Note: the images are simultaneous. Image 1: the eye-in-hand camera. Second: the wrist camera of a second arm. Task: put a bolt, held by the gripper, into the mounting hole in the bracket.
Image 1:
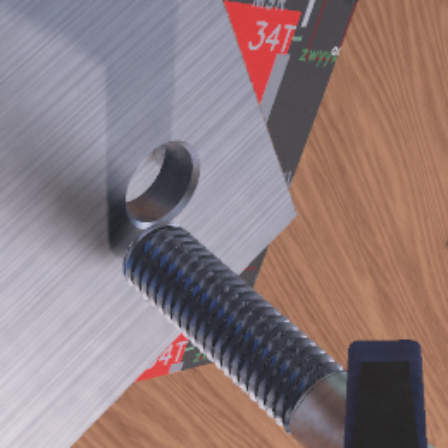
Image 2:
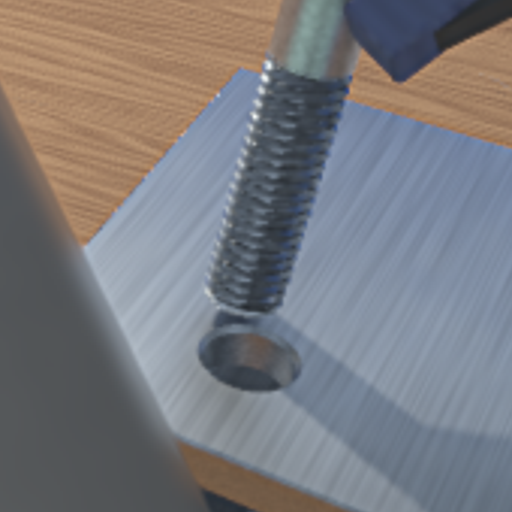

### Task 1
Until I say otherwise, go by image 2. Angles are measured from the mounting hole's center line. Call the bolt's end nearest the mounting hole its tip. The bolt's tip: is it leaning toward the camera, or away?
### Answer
toward
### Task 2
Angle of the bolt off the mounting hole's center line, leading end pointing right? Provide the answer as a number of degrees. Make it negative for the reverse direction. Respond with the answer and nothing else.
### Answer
-3
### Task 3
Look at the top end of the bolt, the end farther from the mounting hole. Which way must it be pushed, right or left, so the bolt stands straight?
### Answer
Left
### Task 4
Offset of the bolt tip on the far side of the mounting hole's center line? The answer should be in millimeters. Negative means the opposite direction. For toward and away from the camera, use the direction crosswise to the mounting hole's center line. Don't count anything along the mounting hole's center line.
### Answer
7.5
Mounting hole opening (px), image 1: x=163, y=185
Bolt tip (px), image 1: x=153, y=253
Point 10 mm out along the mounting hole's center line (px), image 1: x=219, y=224
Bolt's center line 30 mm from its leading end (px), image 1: x=309, y=394
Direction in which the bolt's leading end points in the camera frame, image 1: [-0.68, -0.59, 0.43]
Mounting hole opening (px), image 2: x=249, y=357
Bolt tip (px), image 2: x=242, y=295
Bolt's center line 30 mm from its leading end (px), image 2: x=306, y=76
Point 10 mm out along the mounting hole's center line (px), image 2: x=264, y=292
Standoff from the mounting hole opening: 3.2 mm
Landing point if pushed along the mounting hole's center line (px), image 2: x=237, y=315
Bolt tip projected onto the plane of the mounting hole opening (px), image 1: x=136, y=241
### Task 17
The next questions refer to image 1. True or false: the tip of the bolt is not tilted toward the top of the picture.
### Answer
False
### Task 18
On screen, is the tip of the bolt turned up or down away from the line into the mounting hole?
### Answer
up
